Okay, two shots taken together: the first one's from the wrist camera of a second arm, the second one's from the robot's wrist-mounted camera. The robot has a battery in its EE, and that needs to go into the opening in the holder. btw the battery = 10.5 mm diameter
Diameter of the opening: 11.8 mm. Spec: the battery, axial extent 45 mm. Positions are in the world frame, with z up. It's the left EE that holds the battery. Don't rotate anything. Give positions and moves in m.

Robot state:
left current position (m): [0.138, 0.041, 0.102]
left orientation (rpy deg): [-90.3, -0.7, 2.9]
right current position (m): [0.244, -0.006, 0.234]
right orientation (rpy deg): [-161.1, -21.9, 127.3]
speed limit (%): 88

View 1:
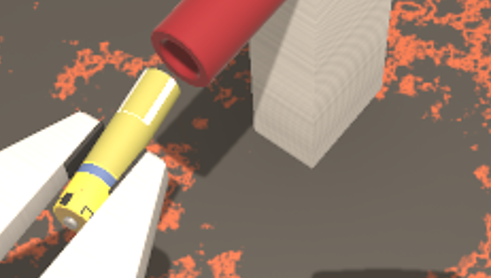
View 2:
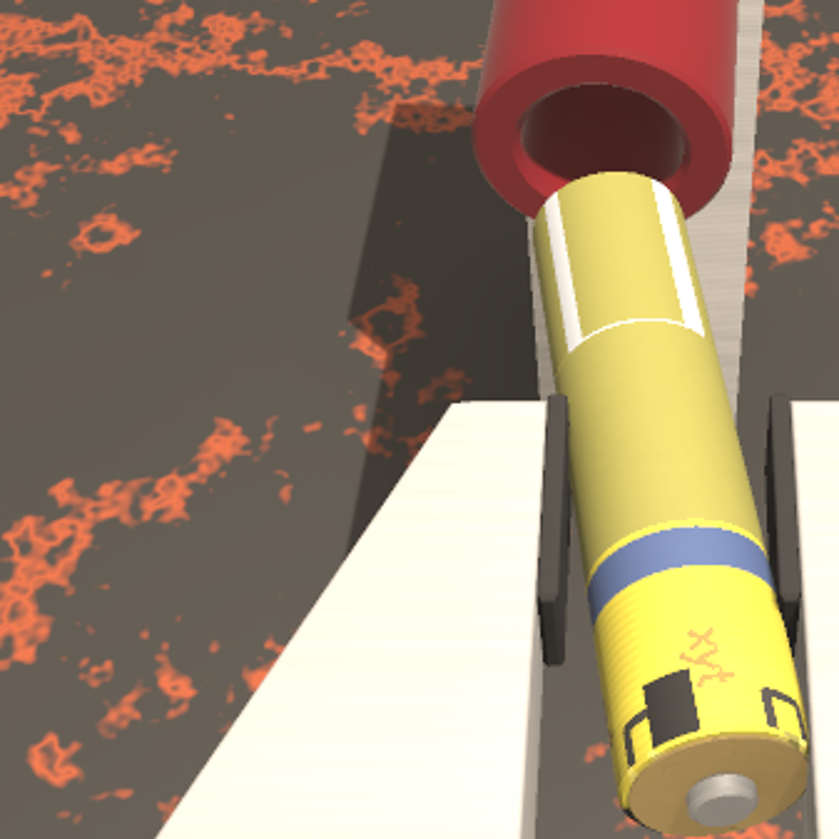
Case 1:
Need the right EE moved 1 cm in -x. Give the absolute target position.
[0.234, -0.006, 0.234]
